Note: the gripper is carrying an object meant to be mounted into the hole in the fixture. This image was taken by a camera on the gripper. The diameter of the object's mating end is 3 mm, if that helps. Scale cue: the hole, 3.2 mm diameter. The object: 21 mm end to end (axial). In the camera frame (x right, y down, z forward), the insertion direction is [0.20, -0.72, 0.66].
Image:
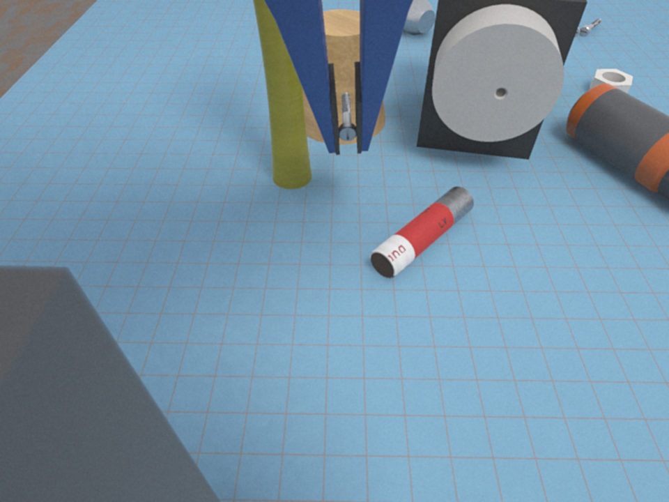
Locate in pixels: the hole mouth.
(500, 93)
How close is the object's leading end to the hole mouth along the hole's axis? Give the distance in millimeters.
9.0 mm
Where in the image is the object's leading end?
(345, 96)
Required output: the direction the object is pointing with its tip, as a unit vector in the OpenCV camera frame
[-0.01, -0.78, 0.63]
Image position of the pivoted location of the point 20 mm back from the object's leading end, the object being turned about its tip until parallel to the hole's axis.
(334, 127)
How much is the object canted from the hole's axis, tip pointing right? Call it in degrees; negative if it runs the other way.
-12
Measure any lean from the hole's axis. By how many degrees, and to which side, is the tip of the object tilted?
12° to the left
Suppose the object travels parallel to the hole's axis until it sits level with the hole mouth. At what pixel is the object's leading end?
(350, 83)
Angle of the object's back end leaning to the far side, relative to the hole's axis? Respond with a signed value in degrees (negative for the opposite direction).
4
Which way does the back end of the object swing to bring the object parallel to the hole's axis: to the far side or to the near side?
Near side
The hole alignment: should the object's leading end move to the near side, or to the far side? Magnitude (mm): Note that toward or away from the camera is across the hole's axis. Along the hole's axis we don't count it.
Near side, 1.6 mm
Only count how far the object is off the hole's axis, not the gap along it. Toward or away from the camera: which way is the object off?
Away from the camera
